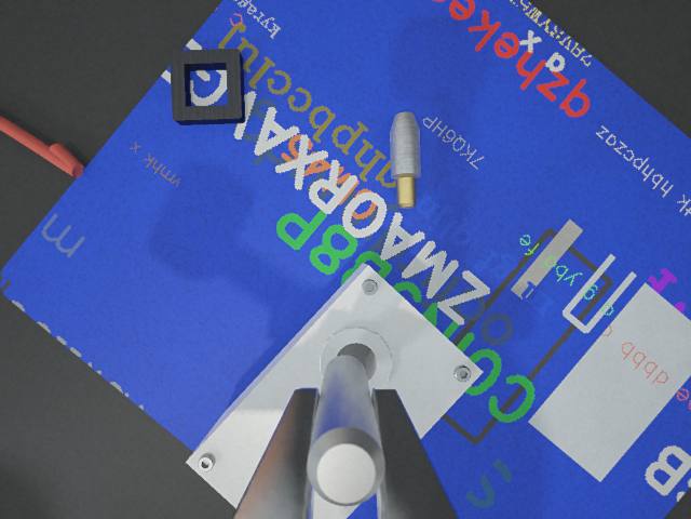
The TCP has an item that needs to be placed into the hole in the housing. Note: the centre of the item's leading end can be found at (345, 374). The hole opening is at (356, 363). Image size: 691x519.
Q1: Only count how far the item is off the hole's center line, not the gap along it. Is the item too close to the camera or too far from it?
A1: Too far
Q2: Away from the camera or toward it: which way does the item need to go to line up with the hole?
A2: toward
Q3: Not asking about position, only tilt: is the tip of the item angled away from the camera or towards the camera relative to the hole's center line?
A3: Away
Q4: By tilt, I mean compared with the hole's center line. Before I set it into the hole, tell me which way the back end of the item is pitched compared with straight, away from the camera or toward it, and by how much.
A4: Toward the camera by 2.2°
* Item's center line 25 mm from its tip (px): (345, 406)
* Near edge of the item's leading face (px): (344, 359)
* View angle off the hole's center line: 18.8 degrees
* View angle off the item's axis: 18.2 degrees
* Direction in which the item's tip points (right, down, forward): [0.00, 0.03, 1.00]
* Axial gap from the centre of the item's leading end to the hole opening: 5.4 mm
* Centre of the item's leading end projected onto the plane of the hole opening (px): (345, 368)
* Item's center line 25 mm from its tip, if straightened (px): (345, 410)
